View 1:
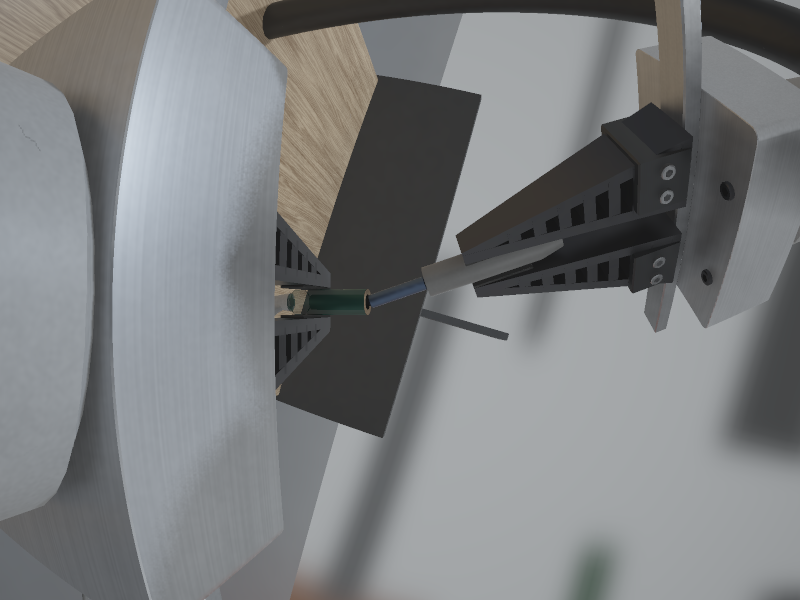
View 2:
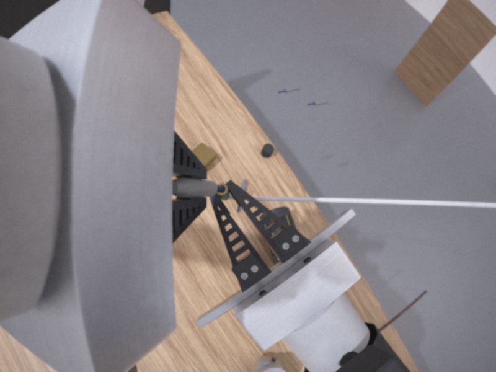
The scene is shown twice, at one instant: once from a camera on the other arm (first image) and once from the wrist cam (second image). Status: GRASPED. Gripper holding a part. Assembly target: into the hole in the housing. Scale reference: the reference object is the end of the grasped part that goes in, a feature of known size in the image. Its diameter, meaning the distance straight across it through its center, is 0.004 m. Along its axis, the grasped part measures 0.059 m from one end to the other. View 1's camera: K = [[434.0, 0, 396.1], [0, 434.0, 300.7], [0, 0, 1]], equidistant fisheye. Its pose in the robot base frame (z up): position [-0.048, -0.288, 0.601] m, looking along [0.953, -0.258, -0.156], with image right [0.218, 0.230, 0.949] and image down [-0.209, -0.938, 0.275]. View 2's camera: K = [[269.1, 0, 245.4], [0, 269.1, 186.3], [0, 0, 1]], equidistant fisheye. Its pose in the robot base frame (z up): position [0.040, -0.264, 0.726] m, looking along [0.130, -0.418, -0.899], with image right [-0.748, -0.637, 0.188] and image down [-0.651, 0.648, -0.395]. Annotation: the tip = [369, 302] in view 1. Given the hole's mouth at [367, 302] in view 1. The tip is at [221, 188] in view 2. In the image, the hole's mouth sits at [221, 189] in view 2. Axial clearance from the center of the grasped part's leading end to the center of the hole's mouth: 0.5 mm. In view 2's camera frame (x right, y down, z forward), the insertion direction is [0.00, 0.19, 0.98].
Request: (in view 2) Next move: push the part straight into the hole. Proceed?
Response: No. Tilt the part's tail end 15 deg right and 10 deg up in the image, pivoting on its tip. Then slide it straight in.
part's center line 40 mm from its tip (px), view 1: [499, 257]
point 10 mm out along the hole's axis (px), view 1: [400, 301]
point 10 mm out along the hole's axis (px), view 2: [220, 185]
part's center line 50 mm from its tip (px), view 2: [182, 187]
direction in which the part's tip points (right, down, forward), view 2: [0.27, 0.02, 0.96]
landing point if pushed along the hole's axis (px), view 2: [221, 189]
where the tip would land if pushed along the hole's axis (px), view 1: [367, 302]
